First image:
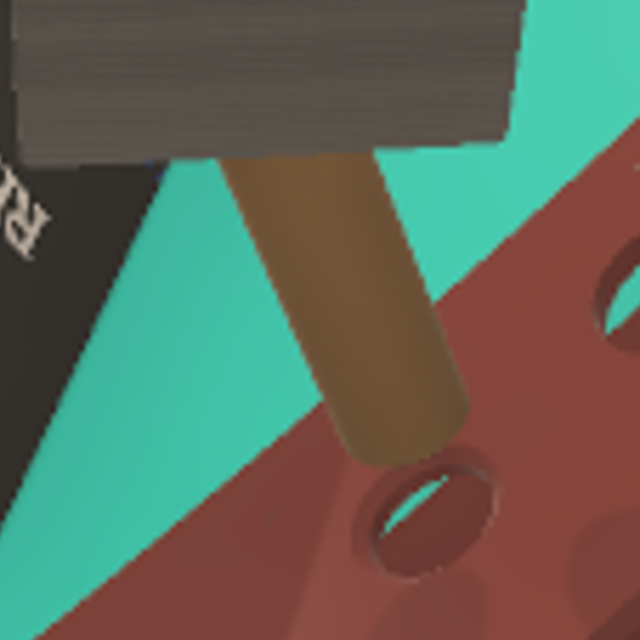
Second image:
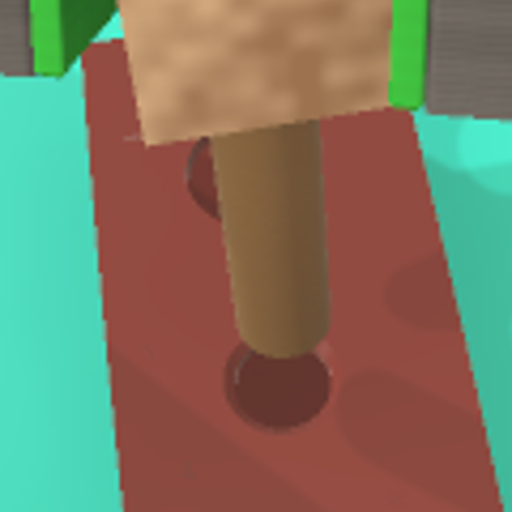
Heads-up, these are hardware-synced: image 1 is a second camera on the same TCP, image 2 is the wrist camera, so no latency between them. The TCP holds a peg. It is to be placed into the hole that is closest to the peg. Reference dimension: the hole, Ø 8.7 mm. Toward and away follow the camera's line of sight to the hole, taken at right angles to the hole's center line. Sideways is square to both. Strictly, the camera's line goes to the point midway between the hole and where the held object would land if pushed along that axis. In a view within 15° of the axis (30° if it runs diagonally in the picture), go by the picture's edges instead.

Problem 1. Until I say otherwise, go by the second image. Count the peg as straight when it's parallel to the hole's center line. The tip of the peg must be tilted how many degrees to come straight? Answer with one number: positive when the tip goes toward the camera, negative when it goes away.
-11.9°
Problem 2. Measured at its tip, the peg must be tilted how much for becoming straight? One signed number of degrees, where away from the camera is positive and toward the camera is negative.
+11.9°
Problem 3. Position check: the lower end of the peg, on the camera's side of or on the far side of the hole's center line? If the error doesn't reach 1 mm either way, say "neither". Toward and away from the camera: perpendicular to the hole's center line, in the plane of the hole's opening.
Far side
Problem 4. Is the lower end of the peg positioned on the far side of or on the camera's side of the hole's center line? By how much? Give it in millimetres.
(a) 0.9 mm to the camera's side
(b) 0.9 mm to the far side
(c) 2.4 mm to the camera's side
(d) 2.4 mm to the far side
d
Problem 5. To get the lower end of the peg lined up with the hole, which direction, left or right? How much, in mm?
Left, 0.7 mm
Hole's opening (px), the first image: (424, 511)
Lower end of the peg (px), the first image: (409, 428)
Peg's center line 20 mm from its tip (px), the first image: (298, 162)
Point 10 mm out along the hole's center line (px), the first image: (345, 416)
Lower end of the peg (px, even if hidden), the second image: (284, 324)
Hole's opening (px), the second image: (282, 379)
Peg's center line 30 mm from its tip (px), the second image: (258, 72)
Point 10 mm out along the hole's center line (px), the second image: (277, 336)
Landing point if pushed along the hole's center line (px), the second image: (287, 353)
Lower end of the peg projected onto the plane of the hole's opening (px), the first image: (459, 492)
